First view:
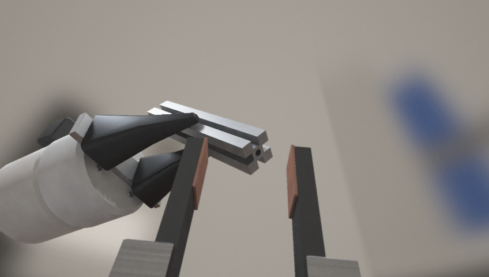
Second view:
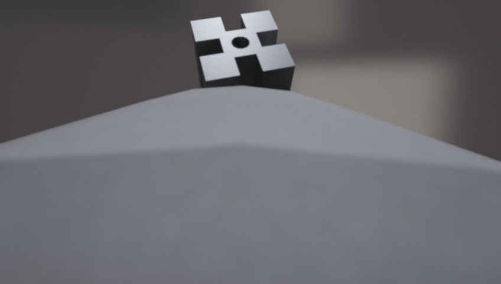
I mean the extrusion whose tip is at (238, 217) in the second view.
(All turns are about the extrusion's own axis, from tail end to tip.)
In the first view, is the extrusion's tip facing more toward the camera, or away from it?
toward
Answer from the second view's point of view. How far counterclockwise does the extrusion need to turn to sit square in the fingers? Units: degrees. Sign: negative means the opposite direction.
-15
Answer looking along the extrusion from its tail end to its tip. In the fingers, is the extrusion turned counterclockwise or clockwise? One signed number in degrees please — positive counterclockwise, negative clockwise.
15
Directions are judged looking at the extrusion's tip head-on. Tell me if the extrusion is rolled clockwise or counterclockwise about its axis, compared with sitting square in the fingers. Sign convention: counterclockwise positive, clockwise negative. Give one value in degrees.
-15
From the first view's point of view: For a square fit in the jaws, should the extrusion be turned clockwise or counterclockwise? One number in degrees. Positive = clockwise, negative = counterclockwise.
-15
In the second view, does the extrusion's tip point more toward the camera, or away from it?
away
